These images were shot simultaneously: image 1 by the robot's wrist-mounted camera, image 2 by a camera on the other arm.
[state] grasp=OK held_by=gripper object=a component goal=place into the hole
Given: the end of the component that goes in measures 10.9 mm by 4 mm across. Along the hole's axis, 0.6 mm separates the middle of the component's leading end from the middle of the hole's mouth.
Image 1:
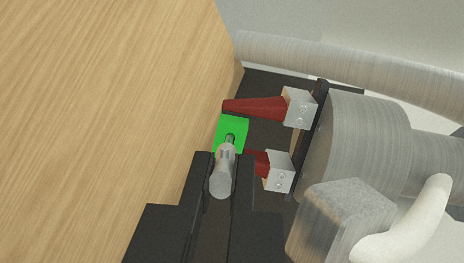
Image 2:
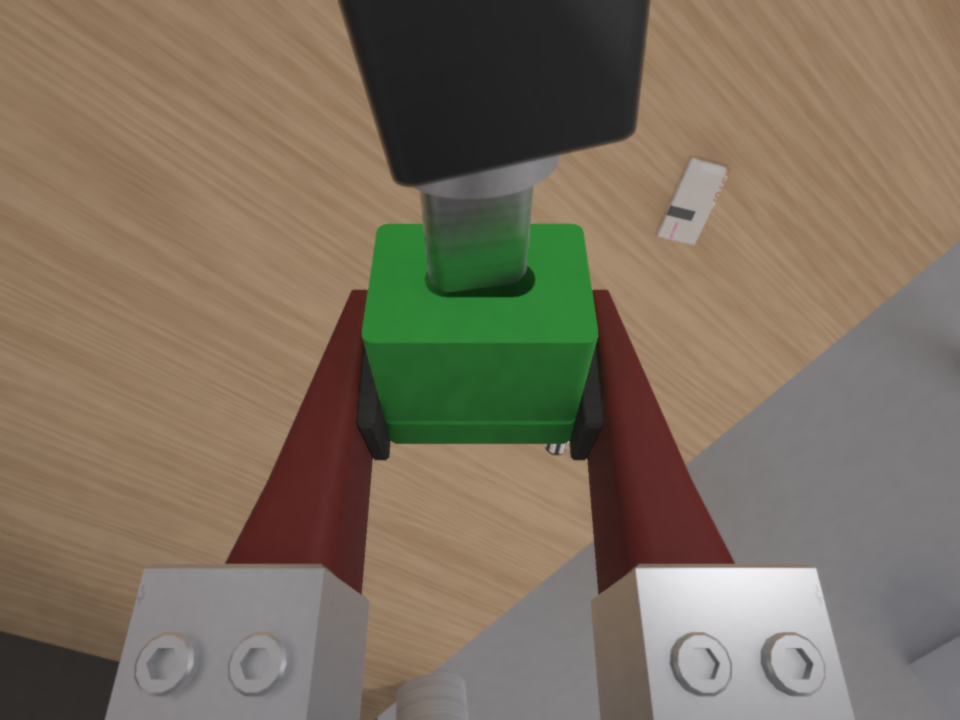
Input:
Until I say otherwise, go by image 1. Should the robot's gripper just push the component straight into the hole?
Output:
No. Roll the component 10 degrees clockwise, as seen from its rear end. Then slide it straight in.
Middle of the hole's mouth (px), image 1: (229, 141)
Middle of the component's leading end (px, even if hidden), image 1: (229, 142)
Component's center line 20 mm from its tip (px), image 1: (225, 158)
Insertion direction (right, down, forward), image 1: [0.08, -0.40, 0.92]
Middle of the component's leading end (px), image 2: (477, 275)
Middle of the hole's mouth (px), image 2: (479, 278)
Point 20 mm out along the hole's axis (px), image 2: (479, 116)
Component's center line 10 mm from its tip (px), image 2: (477, 204)
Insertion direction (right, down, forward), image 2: [0.00, 0.57, 0.82]
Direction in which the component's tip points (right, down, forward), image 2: [0.00, 0.57, 0.82]
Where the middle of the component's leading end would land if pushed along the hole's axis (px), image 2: (477, 278)
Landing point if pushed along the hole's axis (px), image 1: (229, 142)

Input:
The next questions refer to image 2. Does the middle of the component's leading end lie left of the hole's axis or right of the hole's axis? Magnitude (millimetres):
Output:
0.3 mm left
